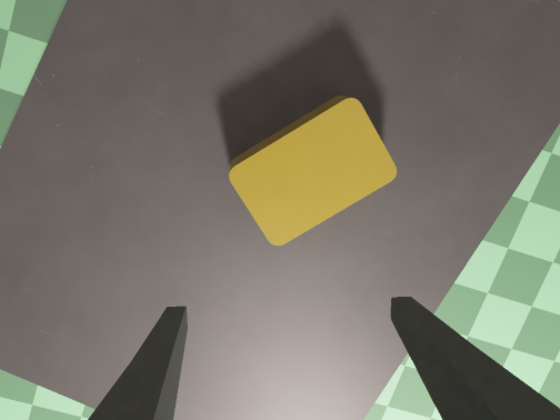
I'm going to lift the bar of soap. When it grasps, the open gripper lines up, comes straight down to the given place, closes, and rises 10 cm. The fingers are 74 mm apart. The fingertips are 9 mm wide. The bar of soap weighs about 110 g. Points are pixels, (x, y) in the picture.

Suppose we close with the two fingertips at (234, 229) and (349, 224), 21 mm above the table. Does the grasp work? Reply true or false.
false
